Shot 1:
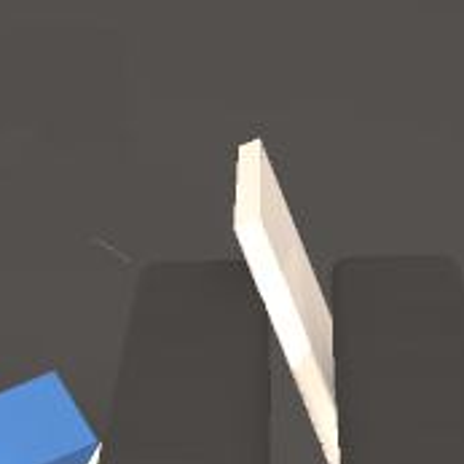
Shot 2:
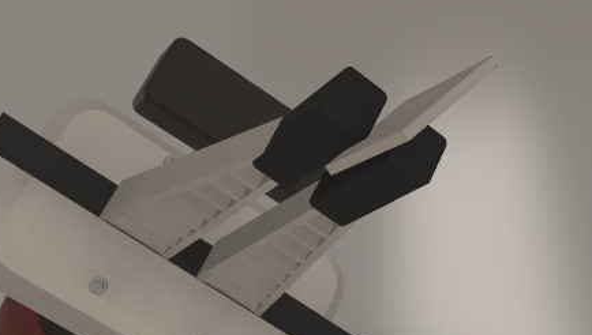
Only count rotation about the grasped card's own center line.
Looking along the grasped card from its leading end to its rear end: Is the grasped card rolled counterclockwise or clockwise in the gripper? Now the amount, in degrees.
clockwise, 19.7°

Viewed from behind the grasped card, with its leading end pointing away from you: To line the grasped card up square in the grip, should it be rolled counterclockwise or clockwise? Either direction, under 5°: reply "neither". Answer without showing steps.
clockwise

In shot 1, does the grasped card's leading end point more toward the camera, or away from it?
away

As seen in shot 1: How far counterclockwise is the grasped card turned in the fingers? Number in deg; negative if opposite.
+19.7
